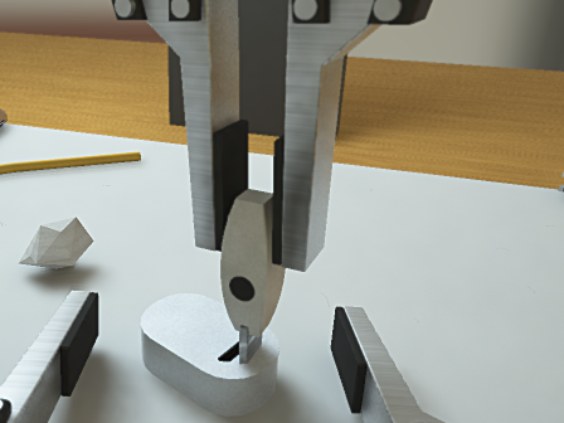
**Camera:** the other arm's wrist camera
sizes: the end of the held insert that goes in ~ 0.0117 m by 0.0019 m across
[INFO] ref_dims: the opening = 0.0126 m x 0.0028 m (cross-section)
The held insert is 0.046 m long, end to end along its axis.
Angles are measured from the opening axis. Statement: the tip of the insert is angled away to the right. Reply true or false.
true
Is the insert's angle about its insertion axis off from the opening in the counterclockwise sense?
Yes.
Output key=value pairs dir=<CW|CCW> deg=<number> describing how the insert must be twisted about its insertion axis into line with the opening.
dir=CW deg=12
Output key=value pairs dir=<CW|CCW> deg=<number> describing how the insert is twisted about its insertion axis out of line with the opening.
dir=CCW deg=12
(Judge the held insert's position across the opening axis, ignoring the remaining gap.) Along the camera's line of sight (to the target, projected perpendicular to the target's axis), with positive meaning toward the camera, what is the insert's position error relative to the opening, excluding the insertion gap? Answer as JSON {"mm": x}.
{"mm": 1.2}
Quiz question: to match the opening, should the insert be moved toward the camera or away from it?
Away from it
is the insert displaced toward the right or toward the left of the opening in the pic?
toward the right
